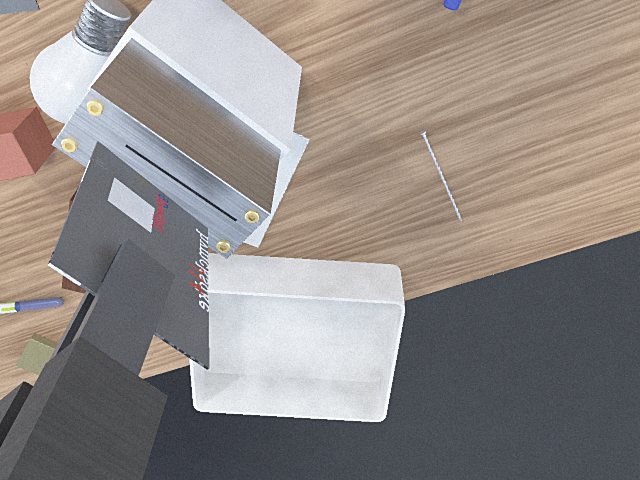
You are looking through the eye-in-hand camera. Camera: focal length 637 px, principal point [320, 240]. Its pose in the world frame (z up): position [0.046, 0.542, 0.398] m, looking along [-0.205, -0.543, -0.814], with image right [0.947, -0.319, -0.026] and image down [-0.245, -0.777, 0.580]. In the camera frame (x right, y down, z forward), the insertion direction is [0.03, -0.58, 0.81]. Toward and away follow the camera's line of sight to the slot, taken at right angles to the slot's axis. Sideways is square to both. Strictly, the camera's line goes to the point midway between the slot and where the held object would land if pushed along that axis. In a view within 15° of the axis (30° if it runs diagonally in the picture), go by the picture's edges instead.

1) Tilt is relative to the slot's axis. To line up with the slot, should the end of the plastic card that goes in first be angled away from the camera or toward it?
toward

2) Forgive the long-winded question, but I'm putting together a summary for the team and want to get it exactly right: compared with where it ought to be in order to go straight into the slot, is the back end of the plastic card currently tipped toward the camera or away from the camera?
Toward

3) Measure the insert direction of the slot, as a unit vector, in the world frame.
[0.00, 0.00, -1.00]

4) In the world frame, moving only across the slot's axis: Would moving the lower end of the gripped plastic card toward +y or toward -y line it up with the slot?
-y

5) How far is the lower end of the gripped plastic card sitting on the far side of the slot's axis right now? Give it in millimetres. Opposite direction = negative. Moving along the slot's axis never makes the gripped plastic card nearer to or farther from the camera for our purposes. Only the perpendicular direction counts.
-2.7

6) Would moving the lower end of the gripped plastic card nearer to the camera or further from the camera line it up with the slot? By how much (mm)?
further, 2.7 mm

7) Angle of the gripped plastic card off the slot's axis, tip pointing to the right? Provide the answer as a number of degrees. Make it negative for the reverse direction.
-7

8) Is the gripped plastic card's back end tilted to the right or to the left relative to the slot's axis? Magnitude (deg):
right, 7°

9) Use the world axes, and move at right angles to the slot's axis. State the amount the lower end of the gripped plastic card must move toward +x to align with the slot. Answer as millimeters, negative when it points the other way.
+4.8

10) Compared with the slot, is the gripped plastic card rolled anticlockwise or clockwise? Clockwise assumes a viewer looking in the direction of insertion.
clockwise

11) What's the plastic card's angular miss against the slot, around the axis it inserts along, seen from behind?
7 degrees clockwise

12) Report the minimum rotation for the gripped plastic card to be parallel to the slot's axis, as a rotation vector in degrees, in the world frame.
[2, -12, 0]

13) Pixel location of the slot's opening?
[183, 184]

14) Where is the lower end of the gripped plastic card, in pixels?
[154, 187]

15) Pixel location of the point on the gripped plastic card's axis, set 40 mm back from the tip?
[147, 237]

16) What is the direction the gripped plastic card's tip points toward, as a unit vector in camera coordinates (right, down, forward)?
[-0.16, -0.49, 0.86]

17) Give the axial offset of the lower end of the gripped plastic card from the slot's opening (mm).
13.8 mm

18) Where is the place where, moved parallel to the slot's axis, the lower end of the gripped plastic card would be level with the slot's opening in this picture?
[163, 169]
